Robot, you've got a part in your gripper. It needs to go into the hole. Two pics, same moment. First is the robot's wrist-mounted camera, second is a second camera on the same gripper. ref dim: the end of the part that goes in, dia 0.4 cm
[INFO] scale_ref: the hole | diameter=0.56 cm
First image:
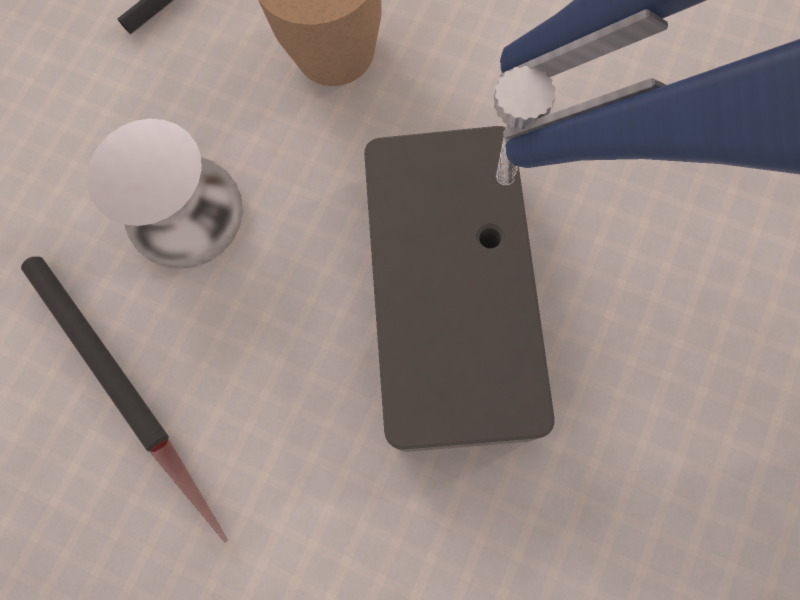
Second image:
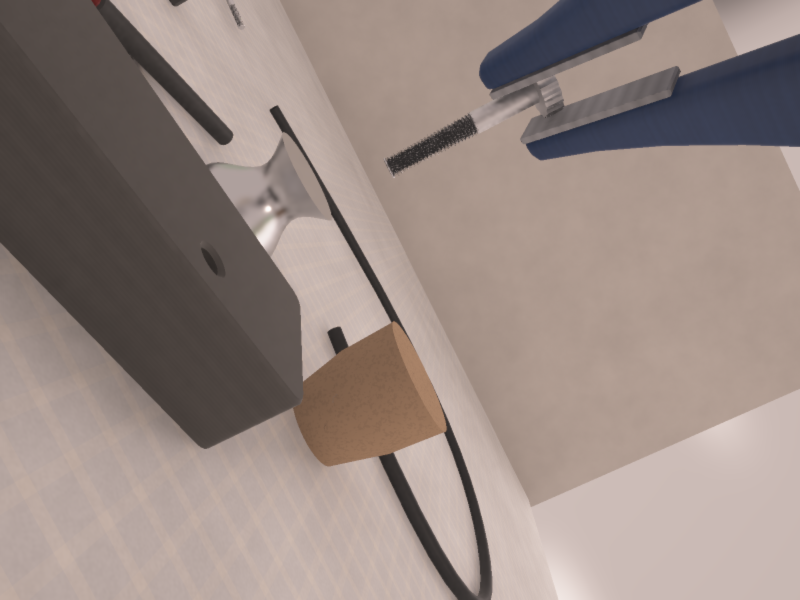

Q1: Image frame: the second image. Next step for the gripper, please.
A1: It's lined up and straight, so guide it straight in.
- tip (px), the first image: (505, 176)
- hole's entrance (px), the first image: (490, 237)
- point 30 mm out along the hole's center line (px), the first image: (501, 187)
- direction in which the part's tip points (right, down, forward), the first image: [0.06, 0.25, 0.97]
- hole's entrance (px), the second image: (213, 259)
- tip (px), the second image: (388, 168)
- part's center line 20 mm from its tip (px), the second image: (493, 112)
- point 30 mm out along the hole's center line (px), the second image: (361, 181)
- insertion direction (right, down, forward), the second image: [-0.89, 0.44, 0.11]
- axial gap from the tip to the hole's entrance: 35.1 mm
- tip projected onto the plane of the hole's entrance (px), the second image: (212, 259)
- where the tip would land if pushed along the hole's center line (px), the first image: (491, 237)
